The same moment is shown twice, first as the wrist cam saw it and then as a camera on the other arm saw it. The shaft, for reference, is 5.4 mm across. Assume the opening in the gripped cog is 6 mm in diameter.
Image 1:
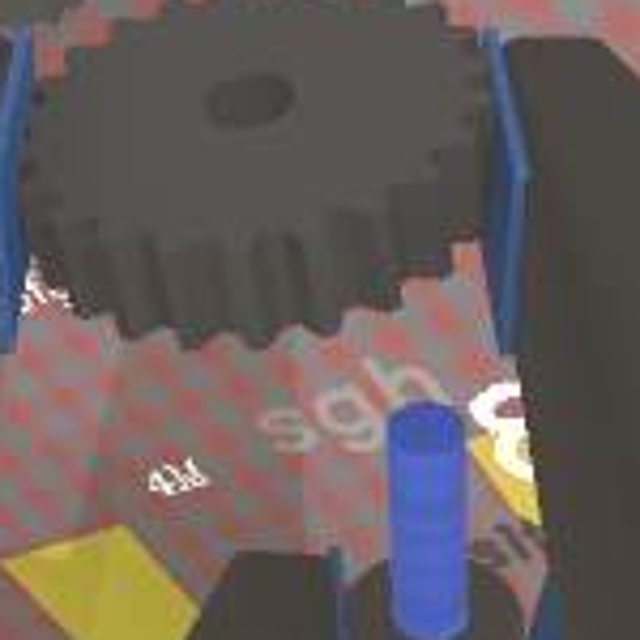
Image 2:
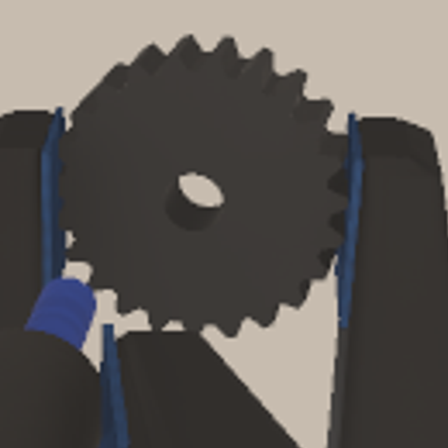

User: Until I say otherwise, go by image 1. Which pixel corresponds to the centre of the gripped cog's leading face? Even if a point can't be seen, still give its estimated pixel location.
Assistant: (266, 192)

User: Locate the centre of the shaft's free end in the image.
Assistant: (425, 427)

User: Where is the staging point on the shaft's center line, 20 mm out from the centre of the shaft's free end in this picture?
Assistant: (419, 177)

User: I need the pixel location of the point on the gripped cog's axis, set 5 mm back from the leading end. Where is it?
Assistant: (253, 127)

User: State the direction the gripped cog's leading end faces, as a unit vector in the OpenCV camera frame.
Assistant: [0.15, 0.82, 0.55]

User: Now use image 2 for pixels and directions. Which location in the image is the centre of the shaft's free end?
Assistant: (68, 303)

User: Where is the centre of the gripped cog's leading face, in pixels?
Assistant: (193, 203)

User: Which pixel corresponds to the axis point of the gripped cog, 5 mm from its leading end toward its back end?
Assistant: (203, 185)

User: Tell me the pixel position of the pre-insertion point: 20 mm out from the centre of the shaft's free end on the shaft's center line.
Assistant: (103, 216)

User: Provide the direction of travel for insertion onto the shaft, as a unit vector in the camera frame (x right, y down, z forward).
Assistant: [-0.22, 0.49, -0.84]

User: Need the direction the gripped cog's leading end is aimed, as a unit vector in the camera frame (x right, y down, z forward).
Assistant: [-0.32, 0.45, -0.83]

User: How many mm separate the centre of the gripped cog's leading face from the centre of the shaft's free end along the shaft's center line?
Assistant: 17.3 mm

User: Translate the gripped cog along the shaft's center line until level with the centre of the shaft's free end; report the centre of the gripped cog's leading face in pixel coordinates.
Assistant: (171, 278)

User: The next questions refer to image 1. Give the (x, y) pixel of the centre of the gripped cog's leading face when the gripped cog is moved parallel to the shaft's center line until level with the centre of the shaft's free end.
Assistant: (283, 403)

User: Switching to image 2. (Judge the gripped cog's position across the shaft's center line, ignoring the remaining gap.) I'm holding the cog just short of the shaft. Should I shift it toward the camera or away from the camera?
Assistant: I should shift it away from the camera.

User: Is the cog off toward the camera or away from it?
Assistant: toward

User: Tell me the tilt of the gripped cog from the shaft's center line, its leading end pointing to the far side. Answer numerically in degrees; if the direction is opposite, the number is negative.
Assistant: 0

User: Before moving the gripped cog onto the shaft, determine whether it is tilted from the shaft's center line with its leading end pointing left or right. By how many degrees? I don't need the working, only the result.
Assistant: left, 6 degrees

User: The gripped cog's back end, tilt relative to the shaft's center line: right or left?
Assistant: right

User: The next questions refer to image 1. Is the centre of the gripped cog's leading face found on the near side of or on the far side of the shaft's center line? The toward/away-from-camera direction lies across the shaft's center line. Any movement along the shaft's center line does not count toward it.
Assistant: far side

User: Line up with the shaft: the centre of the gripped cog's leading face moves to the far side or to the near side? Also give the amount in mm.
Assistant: near side, 3.2 mm

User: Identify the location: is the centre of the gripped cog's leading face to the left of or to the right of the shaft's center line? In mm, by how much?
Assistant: left, 9.5 mm

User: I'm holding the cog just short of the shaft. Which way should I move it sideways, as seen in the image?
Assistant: Right.
